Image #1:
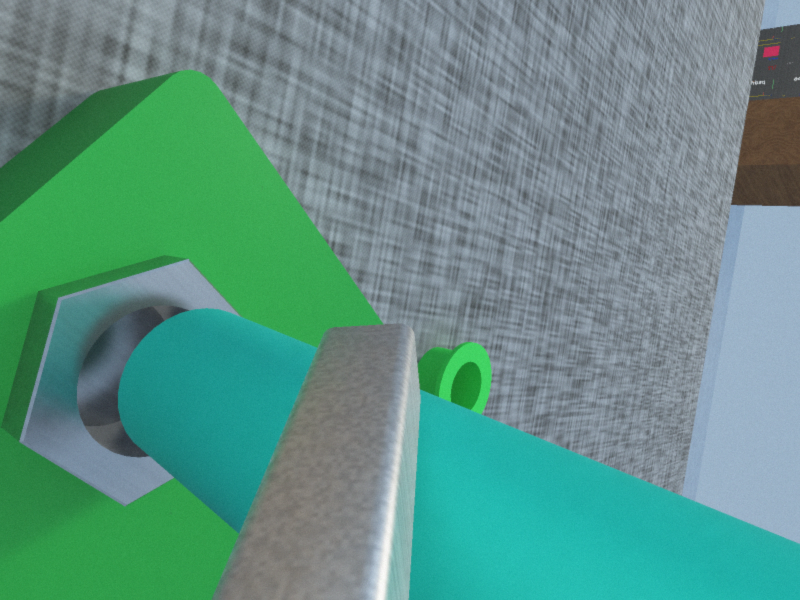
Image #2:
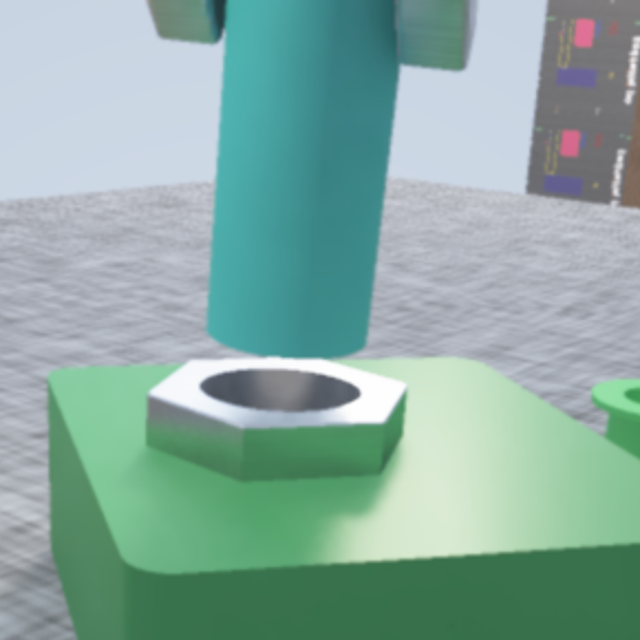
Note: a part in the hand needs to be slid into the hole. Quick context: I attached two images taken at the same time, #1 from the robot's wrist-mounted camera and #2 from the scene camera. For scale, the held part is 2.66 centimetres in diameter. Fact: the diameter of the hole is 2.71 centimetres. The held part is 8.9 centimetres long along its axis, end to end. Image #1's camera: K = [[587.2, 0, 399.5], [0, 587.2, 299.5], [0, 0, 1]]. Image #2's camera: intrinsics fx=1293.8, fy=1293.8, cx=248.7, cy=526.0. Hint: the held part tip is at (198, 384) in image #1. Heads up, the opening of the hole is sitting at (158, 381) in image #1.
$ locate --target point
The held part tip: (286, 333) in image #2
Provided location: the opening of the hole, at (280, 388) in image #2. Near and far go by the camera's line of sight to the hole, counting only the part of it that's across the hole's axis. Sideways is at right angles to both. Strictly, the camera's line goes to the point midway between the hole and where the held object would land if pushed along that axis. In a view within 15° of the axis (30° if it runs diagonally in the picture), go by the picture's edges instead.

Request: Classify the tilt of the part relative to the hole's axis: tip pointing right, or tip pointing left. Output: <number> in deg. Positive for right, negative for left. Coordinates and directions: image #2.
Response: -2
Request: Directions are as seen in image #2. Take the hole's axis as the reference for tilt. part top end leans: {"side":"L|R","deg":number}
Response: {"side":"R","deg":2}
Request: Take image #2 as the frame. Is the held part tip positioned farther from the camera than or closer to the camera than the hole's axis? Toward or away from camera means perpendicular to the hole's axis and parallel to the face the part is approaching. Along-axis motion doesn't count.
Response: farther
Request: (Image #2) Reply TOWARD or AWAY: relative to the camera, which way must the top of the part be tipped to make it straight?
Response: AWAY
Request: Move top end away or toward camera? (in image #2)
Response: away
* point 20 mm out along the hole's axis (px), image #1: (222, 409)
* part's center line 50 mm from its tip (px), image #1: (413, 514)
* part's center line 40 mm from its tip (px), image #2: (310, 77)
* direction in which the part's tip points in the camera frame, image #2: [-0.08, 0.90, 0.44]
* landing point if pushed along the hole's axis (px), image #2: (283, 384)
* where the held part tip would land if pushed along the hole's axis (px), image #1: (173, 374)
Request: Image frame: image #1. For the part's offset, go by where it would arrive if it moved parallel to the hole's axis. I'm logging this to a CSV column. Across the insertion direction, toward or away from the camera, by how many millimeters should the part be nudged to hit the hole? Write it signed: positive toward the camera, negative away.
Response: 1.9
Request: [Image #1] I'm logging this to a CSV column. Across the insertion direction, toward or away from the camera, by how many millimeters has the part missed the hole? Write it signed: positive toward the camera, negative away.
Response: -1.9
